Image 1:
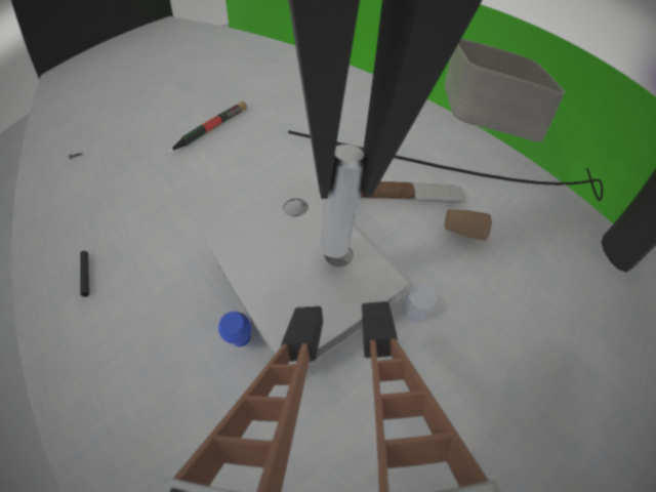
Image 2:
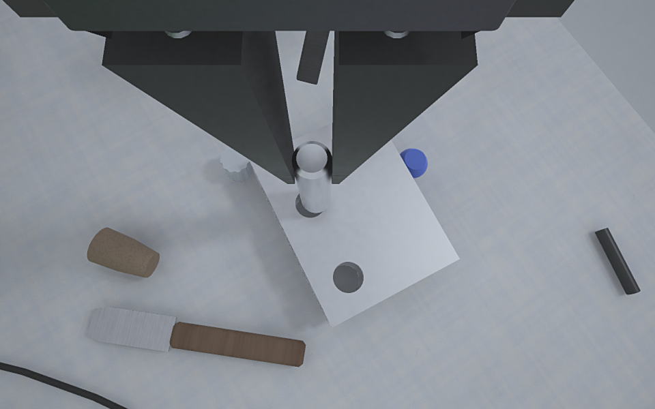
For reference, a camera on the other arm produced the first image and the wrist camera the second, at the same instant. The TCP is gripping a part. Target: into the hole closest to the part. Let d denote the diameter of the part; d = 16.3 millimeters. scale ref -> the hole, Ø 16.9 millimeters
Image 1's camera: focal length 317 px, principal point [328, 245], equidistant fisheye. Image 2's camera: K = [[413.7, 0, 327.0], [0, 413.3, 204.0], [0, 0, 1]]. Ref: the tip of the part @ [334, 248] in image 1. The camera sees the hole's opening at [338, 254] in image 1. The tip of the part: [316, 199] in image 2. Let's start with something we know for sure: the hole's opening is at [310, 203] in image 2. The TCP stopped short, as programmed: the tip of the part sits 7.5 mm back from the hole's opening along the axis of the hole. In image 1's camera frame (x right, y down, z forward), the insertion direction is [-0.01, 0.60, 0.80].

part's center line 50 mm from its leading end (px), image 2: [313, 169]
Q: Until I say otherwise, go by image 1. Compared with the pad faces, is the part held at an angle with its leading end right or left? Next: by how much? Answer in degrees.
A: 0°
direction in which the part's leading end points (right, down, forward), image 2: [0.00, 0.24, 0.97]
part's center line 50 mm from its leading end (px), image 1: [344, 178]
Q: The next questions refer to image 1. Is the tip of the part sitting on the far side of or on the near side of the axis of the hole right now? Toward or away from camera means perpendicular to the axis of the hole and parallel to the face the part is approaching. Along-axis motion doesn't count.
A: near side
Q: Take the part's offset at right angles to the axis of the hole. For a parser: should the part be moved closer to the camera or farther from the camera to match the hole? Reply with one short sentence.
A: It should be moved farther from the camera.
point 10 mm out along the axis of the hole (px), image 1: [339, 244]
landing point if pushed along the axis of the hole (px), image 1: [333, 255]
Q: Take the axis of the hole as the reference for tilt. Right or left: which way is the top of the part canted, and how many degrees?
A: Right, 4 degrees
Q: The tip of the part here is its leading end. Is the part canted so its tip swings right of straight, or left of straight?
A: Left
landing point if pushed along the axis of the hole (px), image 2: [315, 202]
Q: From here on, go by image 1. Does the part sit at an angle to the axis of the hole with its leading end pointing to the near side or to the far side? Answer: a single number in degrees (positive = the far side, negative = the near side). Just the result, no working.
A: -1
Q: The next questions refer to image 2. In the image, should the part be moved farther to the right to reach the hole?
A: No
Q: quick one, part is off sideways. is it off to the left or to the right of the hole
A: to the right
